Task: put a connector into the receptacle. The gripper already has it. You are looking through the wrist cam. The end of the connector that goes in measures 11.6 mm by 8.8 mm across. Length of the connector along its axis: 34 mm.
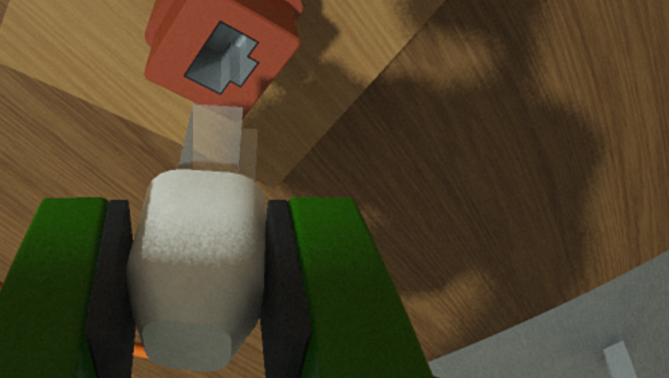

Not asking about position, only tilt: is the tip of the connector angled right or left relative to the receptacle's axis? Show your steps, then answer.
Tip at (216, 140)
30 mm back along its center line: (191, 317)
If it were straight, that would be at (207, 324)
The difference has a component of 16.6 px left
At about 10.13 px/mm, that's 16.6 / 10.13 = 1.6 mm
Its back end leans asin(1.6 / 30) = 3° that way, so its tip points right
So: right
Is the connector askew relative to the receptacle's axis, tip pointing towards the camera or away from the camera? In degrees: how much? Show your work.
If it were straight, the connector would be seen about 37° from end-on
It's seen about 35° from end-on
Its back end leans 37 - 35 = 2° towards the camera, so its tip points away from the camera
So: away, 2 degrees
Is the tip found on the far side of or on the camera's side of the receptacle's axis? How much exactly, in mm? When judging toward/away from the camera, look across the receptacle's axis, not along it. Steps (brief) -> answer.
Tip at (216, 140), receptacle at (220, 59)
Gap along the axis ≈ 23.4 mm
Pushed straight in, it lands at (220, 59)
Its miss has a component of 0.7 px away from the camera
Scale that way ≈ 5.02 px/mm
Offset = 0.7 / 5.02 = 0.1 mm
So: far side, 0.1 mm
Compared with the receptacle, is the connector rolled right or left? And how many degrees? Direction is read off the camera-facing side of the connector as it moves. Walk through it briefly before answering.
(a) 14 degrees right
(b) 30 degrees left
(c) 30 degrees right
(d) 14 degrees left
Across its tip, its midline runs from (185, 138) to (248, 142)
Matched to the receptacle, that would run from (189, 125) to (243, 154)
So it's rolled about 30° left
So: b
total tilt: 4 degrees
